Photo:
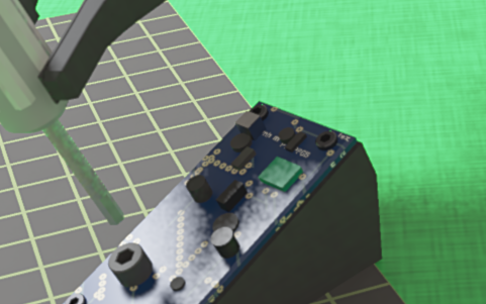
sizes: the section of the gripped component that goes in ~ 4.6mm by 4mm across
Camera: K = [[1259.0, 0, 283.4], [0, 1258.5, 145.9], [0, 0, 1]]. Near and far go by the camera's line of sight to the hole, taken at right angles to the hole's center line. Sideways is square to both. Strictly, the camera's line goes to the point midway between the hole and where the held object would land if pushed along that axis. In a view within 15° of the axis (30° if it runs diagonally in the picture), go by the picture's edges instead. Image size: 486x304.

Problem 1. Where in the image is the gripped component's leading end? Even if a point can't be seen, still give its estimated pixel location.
(117, 219)
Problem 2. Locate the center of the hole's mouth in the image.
(124, 256)
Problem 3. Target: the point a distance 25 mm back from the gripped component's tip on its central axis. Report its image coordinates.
(70, 153)
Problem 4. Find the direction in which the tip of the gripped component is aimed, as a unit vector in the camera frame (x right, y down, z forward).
[0.38, 0.69, 0.62]
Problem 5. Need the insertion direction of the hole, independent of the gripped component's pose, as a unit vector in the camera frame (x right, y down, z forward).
[0.35, 0.68, 0.65]
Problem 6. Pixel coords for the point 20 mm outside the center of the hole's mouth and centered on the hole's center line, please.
(90, 207)
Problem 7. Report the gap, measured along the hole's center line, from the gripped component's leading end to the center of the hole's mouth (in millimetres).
10.3
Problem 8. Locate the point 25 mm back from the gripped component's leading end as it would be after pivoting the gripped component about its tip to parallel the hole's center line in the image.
(72, 154)
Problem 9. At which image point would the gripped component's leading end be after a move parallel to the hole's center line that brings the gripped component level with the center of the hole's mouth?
(134, 244)
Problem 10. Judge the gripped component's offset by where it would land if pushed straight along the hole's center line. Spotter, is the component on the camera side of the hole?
No
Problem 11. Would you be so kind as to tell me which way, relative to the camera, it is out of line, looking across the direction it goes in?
Away from the camera
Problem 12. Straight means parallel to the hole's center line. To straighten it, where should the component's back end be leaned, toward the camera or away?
It should be leaned toward the camera.
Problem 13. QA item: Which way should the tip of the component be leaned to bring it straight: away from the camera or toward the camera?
The tip should be leaned 2° away from the camera.
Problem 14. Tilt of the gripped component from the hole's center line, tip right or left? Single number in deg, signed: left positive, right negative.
-1
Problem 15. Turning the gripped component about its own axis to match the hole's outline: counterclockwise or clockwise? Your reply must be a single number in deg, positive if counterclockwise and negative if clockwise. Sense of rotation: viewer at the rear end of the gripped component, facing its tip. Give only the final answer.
-23
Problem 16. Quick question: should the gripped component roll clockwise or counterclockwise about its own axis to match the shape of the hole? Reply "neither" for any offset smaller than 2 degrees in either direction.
clockwise
